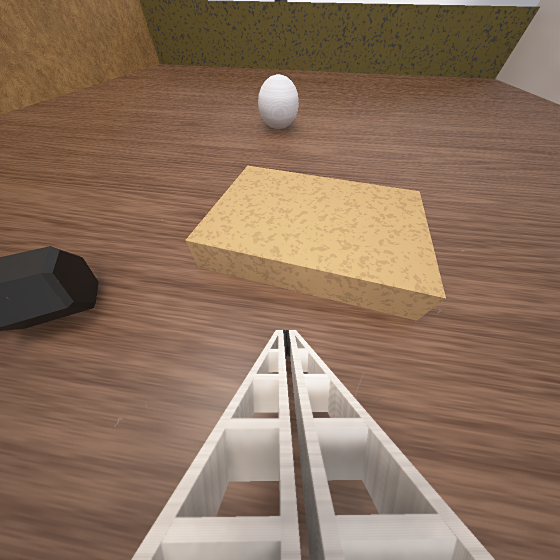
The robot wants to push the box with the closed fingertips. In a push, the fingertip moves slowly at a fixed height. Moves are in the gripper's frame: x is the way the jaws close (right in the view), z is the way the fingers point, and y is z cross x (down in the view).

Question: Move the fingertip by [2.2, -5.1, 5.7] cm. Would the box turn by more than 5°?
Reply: No.

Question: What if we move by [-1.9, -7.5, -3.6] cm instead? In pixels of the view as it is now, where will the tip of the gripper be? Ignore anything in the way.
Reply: [232, 168]
